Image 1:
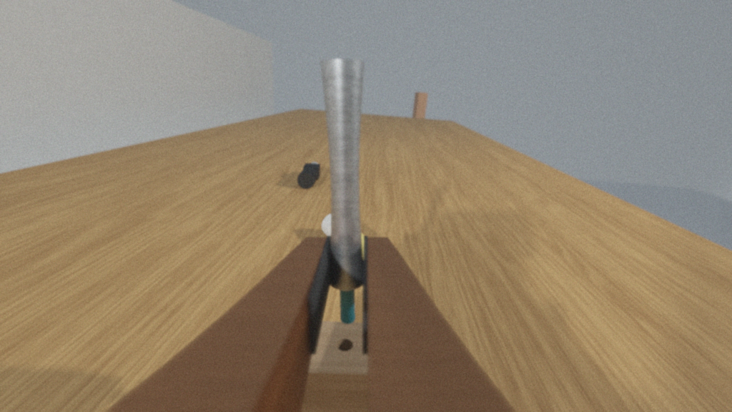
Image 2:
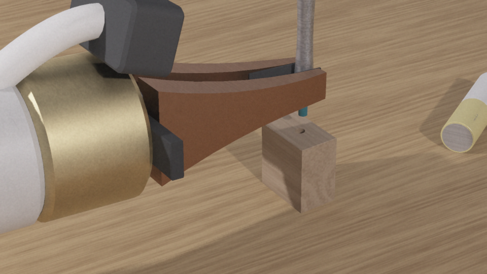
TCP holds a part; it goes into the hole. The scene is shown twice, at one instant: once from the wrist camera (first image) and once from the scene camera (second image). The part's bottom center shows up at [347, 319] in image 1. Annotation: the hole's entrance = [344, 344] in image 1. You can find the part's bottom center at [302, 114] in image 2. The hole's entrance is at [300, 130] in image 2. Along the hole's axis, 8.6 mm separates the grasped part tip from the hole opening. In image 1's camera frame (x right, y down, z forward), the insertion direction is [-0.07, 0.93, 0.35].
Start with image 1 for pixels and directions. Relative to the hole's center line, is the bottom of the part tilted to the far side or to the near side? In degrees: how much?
4° to the near side
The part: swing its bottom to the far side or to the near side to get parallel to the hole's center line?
far side
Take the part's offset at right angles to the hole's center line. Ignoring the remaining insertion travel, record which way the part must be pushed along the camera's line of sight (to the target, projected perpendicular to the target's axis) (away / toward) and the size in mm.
Toward, 1.2 mm
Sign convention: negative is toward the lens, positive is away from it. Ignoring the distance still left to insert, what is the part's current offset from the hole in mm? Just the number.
1.2
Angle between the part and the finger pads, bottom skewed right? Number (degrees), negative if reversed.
0
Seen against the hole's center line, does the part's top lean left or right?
left
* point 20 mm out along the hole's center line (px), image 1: [348, 289]
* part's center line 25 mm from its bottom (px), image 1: [346, 242]
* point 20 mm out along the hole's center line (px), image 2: [300, 94]
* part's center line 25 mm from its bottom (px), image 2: [304, 65]
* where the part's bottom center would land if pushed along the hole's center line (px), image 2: [302, 130]
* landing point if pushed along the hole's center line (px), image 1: [346, 341]
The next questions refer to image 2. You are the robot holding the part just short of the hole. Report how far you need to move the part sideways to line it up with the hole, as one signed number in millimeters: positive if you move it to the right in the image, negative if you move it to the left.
-1.2 mm
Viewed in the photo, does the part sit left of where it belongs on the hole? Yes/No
No
